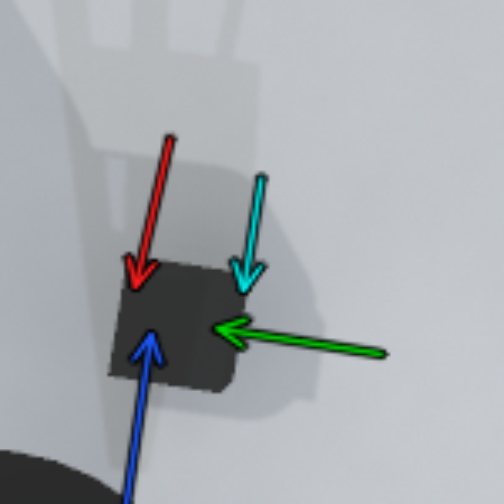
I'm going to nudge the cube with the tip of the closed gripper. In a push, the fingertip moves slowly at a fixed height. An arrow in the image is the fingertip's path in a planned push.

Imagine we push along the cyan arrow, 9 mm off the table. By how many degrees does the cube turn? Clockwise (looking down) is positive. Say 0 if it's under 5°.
15
